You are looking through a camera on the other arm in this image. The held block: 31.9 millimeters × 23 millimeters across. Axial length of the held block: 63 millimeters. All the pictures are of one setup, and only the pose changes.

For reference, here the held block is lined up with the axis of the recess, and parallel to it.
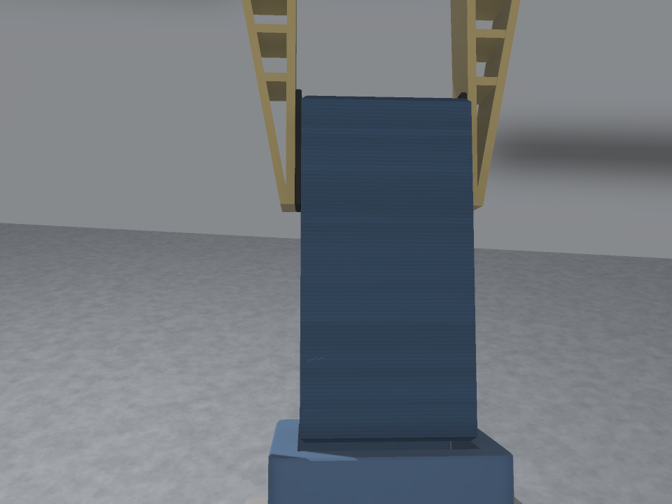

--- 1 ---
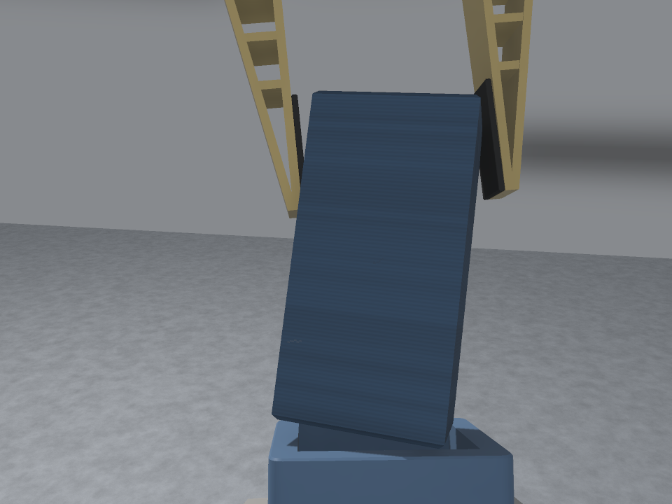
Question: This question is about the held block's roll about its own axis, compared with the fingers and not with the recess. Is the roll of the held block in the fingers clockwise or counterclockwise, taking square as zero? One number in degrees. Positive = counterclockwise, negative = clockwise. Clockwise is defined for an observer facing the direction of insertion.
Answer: -18
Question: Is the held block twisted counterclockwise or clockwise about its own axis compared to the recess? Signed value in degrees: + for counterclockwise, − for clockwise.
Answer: -18
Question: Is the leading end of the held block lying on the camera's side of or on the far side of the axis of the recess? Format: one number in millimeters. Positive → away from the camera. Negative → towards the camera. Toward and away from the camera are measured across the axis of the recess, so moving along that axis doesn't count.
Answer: 0
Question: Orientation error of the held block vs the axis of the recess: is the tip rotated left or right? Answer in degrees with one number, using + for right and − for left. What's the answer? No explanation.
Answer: -7
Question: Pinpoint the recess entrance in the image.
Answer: (381, 435)
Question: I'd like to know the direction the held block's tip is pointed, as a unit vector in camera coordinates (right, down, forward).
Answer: [-0.12, 0.99, -0.08]

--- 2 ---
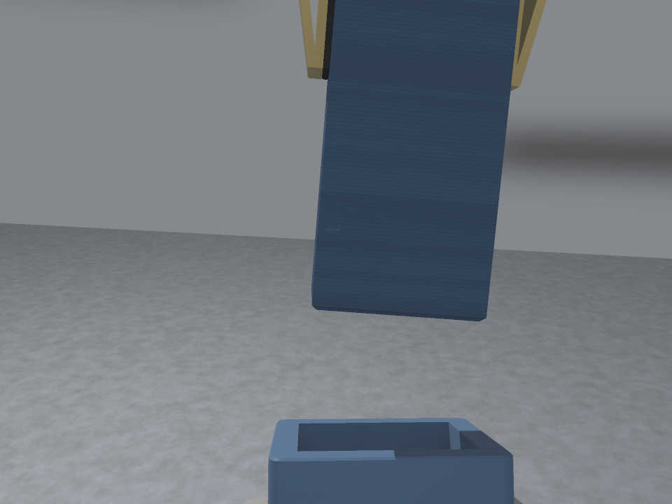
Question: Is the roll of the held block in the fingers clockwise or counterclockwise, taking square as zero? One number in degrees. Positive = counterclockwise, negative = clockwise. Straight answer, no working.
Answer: 0
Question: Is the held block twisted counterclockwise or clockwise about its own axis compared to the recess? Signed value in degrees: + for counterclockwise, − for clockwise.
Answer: 0
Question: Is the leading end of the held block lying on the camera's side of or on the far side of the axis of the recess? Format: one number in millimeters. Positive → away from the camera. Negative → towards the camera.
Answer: 0
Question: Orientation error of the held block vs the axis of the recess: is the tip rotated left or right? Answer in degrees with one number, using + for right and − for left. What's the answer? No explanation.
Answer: -5
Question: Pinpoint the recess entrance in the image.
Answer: (381, 435)
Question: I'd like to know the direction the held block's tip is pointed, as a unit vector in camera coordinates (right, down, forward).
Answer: [-0.08, 0.99, 0.09]

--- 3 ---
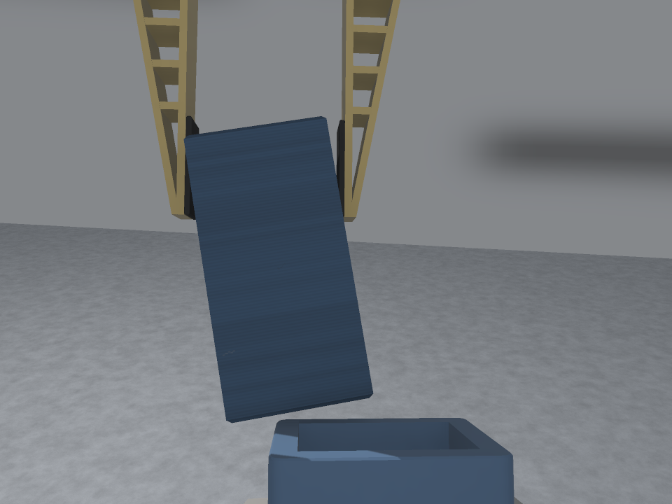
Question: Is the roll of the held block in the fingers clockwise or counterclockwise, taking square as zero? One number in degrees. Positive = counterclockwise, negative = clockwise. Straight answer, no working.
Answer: 0
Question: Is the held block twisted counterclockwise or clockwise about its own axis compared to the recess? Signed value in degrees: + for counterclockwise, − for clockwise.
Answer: 1
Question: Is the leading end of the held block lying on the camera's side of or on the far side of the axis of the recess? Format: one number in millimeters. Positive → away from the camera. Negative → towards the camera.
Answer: 21
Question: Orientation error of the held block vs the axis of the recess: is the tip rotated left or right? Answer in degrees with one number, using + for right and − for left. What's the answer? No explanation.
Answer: 10
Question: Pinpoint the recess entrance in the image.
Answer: (381, 435)
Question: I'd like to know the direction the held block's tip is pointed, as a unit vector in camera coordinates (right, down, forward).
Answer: [0.17, 0.98, -0.08]

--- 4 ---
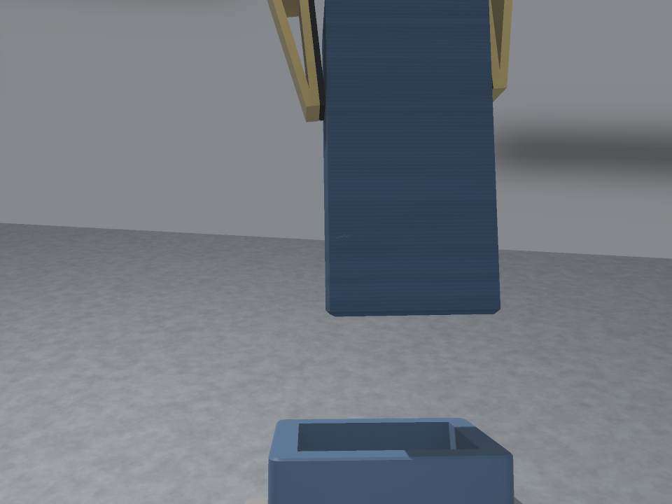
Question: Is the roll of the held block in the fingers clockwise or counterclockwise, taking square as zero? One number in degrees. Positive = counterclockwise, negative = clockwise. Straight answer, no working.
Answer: 0
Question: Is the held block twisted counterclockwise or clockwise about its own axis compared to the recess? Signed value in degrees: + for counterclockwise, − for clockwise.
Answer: 0
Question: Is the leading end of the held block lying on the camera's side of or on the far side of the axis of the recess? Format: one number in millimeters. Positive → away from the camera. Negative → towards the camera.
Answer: 3
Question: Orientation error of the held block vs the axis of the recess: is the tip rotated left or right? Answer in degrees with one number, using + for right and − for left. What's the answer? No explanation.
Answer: 1
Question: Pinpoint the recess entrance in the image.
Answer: (381, 435)
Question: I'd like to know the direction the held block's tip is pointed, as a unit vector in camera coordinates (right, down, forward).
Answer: [0.02, 1.00, -0.08]
